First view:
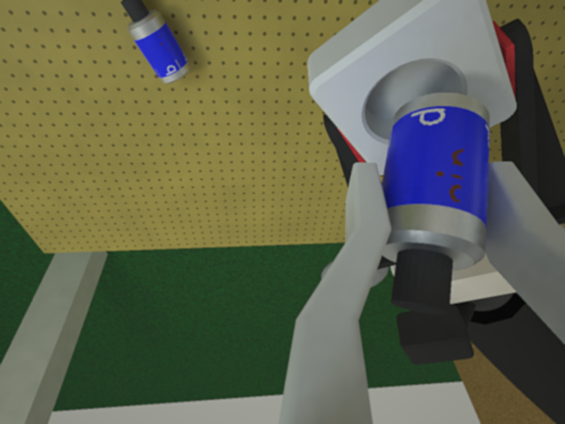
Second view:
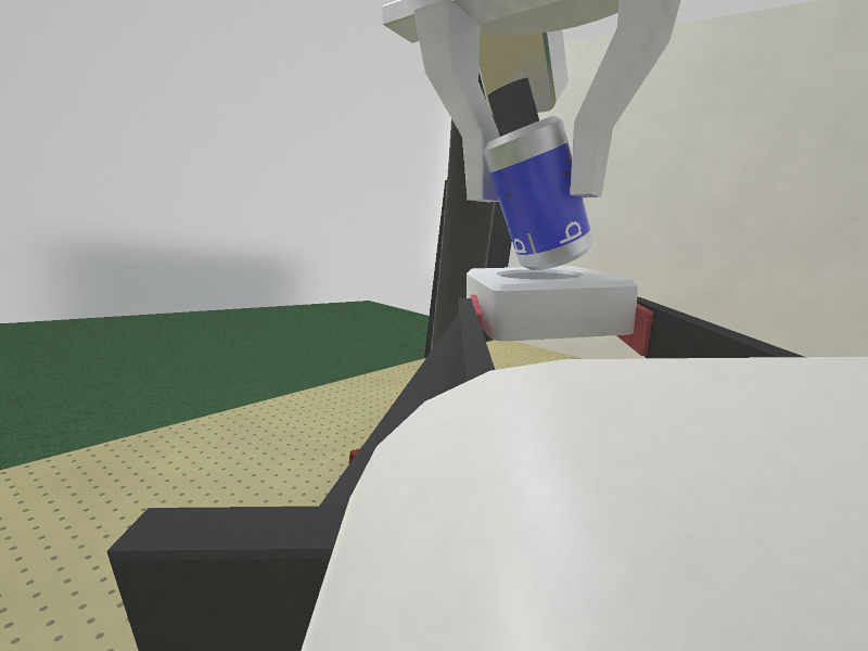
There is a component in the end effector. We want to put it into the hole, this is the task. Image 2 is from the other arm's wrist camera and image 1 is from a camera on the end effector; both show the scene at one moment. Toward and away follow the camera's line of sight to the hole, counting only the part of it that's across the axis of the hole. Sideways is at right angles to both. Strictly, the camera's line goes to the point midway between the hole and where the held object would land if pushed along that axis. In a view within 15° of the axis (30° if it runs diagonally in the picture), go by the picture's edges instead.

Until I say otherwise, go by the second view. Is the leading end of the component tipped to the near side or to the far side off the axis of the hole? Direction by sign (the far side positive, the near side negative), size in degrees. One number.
+11

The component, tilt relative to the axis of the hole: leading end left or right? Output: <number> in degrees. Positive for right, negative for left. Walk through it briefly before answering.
Leading end at (557, 257)
50 mm back along its center line: (510, 99)
If it were straight, that would be at (564, 91)
The difference has a component of 52.6 px left
At about 3.43 px/mm, that's 52.6 / 3.43 = 15.3 mm
Its tail end leans asin(15.3 / 50) = 18° that way, so its leading end points right
So: +18

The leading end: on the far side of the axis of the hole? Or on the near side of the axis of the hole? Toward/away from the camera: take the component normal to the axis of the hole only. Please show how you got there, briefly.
The second view: leading end at (557, 257), hole at (539, 273)
The first view: leading end at (438, 118), hole at (412, 107)
Let g be the gap along the axis, d the offset away from the second view's camera, and s the offset to the right in the second view
s ≈ 5.7 mm
In the second view it looks 5.5 mm out along the axis: 0.99 g + 0.12 d = 5.5
In the first view it looks 5.9 mm out along the axis: 0.63 g - 0.75 d + 0.19 s = 5.9
Solving: g = 5.7 mm, d = -1.6 mm
So: Near side
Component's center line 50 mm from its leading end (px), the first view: (420, 293)
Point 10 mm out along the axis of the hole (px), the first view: (420, 129)
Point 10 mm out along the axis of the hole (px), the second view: (540, 244)
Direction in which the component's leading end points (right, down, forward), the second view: [0.36, 0.88, 0.33]
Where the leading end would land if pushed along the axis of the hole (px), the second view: (556, 274)
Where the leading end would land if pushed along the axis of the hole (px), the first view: (433, 106)
